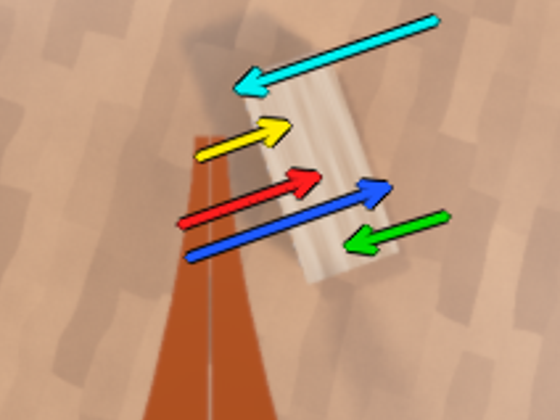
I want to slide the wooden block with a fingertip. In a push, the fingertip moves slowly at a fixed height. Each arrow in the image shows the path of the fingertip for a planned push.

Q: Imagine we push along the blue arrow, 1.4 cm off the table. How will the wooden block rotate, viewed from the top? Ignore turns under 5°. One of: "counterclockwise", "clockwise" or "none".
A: counterclockwise

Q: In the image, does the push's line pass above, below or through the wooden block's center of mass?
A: Below it

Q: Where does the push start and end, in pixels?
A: From [189, 257] to [385, 187]
